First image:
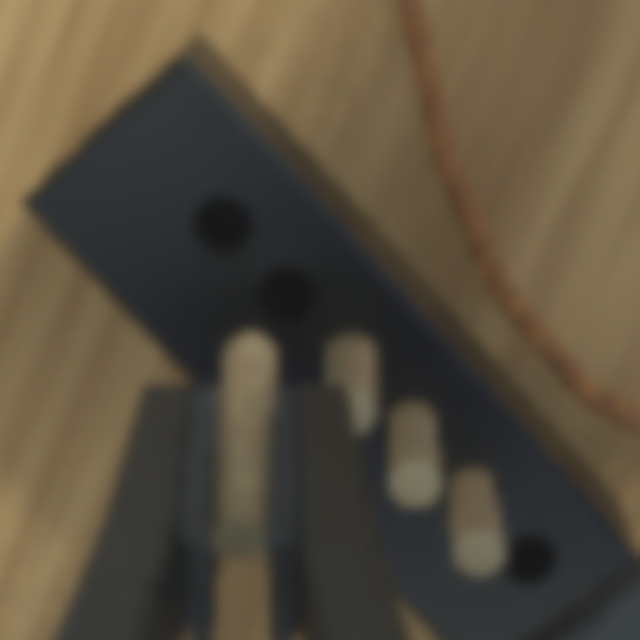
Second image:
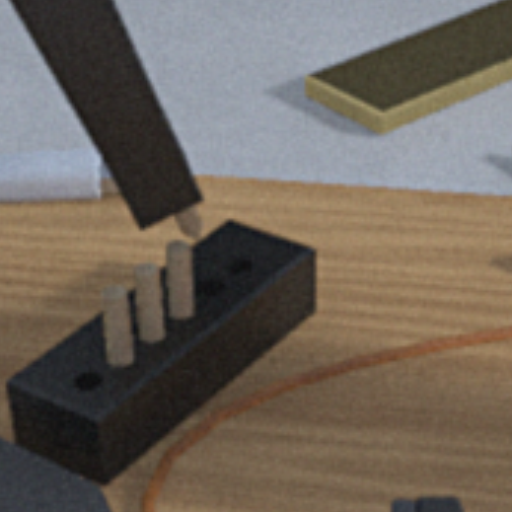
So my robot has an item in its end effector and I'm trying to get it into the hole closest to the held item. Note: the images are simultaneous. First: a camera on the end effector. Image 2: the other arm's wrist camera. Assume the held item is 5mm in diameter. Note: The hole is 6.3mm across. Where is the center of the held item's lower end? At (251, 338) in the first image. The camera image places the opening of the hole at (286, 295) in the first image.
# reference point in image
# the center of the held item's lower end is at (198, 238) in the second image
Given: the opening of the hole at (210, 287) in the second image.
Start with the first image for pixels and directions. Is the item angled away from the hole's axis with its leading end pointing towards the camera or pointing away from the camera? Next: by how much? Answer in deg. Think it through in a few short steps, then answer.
Leading end at (251, 338)
20 mm back along its center line: (243, 471)
If it were straight, that would be at (236, 404)
The difference has a component of 69.5 px away from the camera
At about 10.45 px/mm, that's 69.5 / 10.45 = 6.7 mm
Its back end leans asin(6.7 / 20) = 20° that way, so its leading end points towards the camera
Answer: Towards, 20°
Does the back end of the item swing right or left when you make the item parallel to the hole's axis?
Left
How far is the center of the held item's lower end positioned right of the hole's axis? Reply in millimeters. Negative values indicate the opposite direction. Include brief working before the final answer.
Leading end at (251, 338), hole at (286, 295)
Gap along the axis ≈ 10.2 mm
Pushed straight in, it lands at (257, 309)
Its miss has a component of 26.4 px left
Scale that way ≈ 9.56 px/mm
Offset = 26.4 / 9.56 = 2.8 mm
Answer: -2.8
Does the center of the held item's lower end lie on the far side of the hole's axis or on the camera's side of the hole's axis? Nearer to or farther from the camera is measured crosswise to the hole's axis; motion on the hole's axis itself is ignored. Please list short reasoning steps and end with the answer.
The first image: leading end at (251, 338), hole at (286, 295)
The second image: leading end at (198, 238), hole at (210, 287)
Let g be the gap along the axis, d the offset away from the first image's camera, and s the offset to the right in the first image
s ≈ -2.8 mm
In the first image it looks 4.8 mm out along the axis: 0.28 g + 0.96 d + 0.03 s = 4.8
In the second image it looks 10.1 mm out along the axis: 0.85 g + 0.01 d - 0.53 s = 10.1
Solving: g = 10.1 mm, d = 2.1 mm
Answer: Far side
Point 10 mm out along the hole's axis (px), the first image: (282, 322)
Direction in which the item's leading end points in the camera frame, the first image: [0.00, -0.65, 0.76]
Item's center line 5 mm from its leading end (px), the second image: (188, 219)
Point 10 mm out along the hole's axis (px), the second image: (208, 245)
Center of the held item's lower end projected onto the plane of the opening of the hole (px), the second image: (200, 280)
